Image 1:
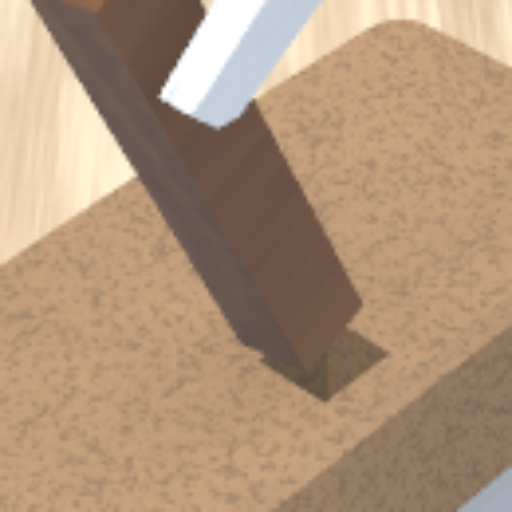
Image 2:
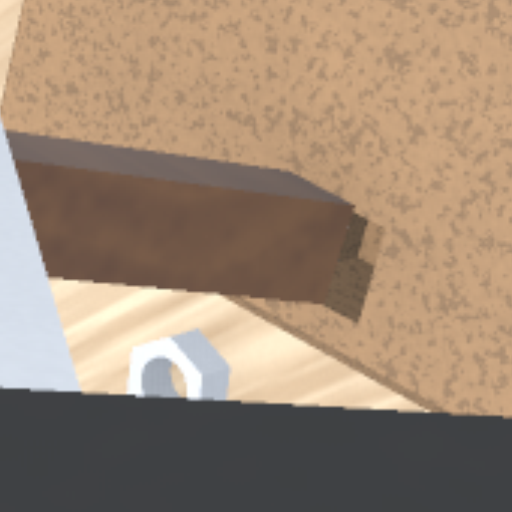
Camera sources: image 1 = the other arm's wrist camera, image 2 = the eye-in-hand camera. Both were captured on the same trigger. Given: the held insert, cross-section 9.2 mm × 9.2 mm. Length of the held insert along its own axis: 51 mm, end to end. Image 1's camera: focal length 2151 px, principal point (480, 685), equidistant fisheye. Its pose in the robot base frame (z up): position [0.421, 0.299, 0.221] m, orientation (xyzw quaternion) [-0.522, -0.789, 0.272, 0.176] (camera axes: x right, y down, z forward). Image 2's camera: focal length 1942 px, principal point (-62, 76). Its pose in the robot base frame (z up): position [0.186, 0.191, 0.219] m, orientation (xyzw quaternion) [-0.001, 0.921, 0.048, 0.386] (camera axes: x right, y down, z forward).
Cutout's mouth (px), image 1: (323, 356)
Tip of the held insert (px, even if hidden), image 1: (303, 327)
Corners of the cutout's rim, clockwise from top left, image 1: (257, 360), (323, 311), (390, 353), (324, 403)
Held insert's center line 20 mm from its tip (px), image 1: (228, 196)
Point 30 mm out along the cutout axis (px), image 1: (305, 116)
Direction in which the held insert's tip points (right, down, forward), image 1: [0.29, 0.48, 0.83]
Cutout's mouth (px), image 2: (328, 254)
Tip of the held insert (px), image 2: (310, 236)
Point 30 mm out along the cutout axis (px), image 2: (112, 312)
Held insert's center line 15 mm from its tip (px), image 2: (177, 220)
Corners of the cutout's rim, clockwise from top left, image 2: (300, 186), (385, 228), (358, 324), (274, 279)
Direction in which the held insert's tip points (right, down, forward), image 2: [0.84, 0.13, 0.52]
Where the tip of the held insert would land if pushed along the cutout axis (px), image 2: (330, 231)
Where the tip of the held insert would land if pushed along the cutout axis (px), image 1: (305, 350)
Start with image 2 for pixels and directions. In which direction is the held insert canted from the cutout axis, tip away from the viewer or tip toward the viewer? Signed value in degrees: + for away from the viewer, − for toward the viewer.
-9
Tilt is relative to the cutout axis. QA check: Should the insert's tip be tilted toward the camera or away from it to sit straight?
The tip should be tilted 9° away from the camera.
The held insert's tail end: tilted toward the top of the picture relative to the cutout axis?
Yes
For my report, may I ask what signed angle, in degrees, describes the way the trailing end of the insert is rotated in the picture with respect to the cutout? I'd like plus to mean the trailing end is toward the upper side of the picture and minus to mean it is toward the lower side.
+16°
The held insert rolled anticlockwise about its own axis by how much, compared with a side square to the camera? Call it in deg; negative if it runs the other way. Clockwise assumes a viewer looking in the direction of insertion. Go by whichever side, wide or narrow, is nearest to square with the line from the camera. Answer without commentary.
-16
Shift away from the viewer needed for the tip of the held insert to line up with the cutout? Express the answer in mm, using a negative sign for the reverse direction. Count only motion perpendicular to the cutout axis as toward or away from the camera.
0.8
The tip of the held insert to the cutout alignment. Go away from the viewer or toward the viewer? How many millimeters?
Away, 0.8 mm
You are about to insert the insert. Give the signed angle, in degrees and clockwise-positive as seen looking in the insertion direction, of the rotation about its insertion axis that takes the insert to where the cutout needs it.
+4°
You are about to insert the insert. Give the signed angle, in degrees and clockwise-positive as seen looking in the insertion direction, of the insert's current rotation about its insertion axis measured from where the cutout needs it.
-4°
